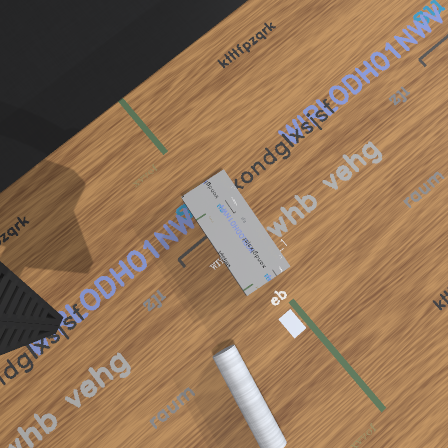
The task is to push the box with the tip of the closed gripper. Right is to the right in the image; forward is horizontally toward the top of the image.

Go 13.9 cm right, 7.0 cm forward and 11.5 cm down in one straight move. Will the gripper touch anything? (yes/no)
yes
